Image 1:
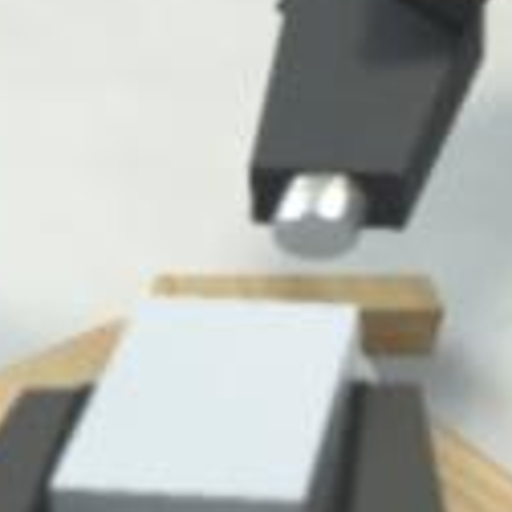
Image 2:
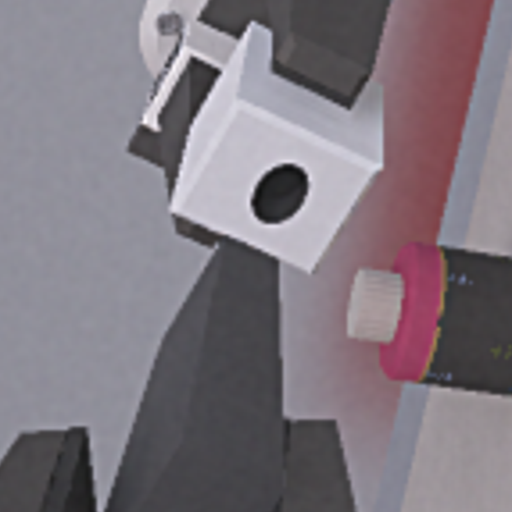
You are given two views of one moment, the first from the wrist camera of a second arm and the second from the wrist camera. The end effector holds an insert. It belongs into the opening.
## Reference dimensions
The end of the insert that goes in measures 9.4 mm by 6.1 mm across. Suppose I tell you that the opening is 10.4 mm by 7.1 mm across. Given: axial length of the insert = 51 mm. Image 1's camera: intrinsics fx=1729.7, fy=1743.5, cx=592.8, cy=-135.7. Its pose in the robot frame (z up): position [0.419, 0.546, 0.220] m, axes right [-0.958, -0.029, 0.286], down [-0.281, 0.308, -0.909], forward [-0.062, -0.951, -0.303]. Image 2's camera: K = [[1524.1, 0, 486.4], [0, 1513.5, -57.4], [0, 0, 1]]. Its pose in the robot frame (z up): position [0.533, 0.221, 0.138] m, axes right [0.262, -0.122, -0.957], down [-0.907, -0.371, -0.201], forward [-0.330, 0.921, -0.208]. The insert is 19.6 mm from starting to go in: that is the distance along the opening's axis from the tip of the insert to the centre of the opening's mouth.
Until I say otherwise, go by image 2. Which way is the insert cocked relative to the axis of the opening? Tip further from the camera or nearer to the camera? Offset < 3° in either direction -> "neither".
neither

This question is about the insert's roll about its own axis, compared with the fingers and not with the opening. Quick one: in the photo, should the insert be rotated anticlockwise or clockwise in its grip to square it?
It should be rotated anticlockwise in its grip.

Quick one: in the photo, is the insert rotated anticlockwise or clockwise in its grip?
It's rotated clockwise in its grip.
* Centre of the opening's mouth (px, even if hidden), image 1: [257, 399]
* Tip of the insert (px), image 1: [313, 236]
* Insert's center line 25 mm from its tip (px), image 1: [354, 116]
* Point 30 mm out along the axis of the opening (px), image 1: [318, 223]
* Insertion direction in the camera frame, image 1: [-0.05, 0.37, -0.93]
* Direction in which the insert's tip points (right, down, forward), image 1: [-0.04, 0.37, -0.93]
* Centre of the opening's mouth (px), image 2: [280, 194]
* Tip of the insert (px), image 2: [225, 266]
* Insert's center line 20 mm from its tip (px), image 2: [208, 363]
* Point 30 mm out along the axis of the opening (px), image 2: [263, 321]
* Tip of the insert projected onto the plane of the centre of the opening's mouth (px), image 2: [239, 187]
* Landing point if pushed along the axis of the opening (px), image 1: [273, 354]
